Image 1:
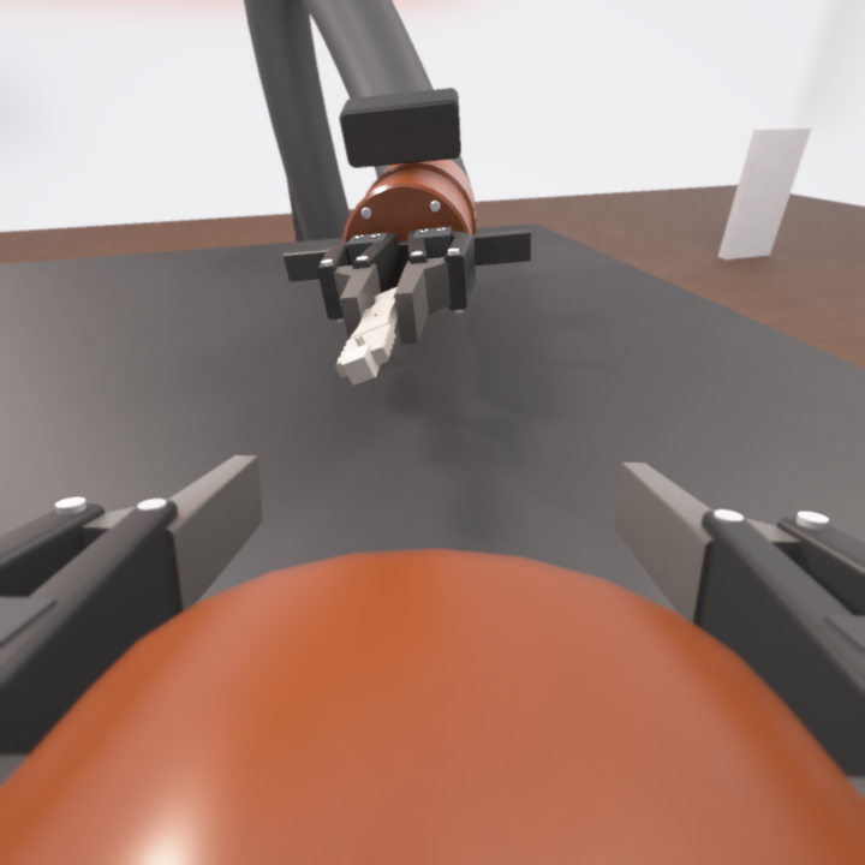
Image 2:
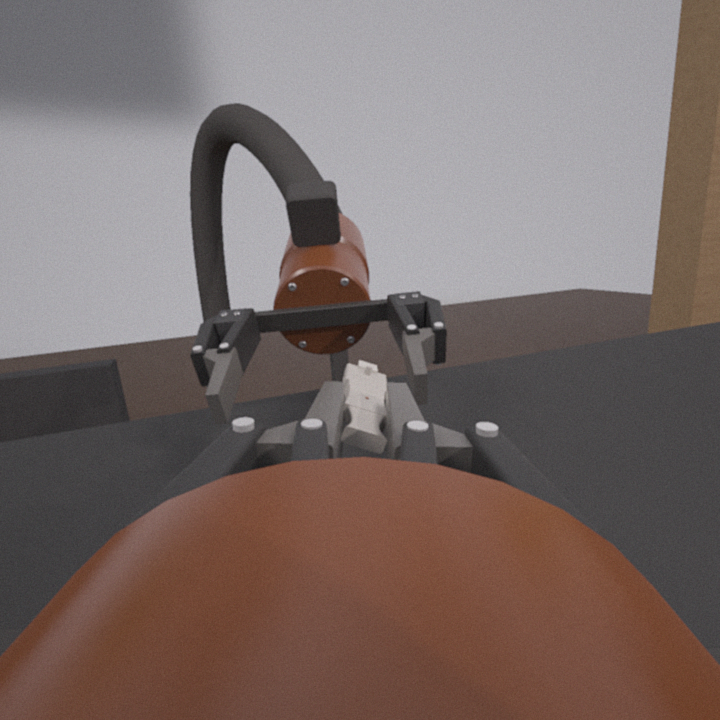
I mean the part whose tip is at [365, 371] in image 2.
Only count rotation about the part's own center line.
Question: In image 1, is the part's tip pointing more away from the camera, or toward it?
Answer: Toward
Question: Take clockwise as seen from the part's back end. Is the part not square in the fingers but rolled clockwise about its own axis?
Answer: Yes
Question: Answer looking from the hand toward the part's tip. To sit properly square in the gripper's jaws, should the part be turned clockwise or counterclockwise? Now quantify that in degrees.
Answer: Counterclockwise, 17°
